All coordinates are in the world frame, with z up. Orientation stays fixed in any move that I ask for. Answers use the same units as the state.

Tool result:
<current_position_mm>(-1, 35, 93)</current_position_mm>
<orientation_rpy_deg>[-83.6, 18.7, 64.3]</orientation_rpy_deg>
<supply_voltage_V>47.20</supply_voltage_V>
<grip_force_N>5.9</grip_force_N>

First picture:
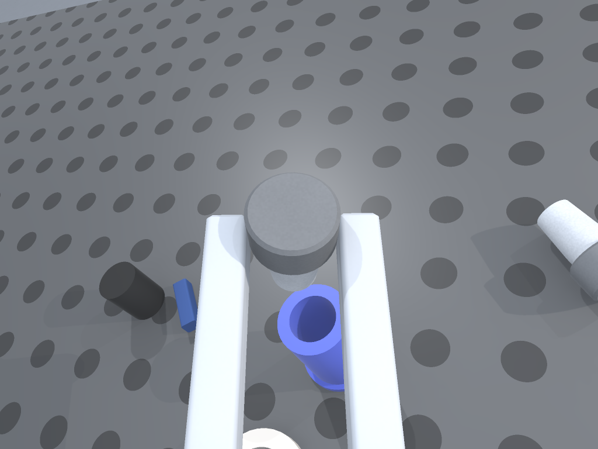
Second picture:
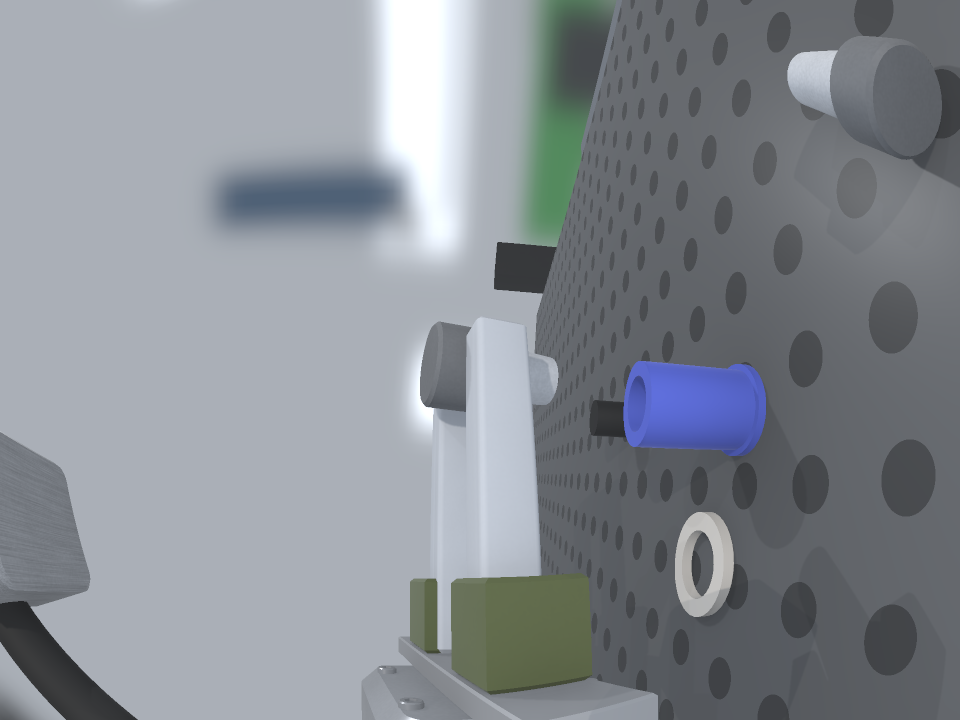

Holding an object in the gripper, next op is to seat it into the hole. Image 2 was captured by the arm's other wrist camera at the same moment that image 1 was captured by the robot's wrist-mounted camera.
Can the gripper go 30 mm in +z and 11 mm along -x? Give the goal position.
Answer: (-12, 35, 123)
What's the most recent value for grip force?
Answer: 5.9 N
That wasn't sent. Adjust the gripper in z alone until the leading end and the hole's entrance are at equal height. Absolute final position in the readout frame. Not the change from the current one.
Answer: (-1, 35, 64)
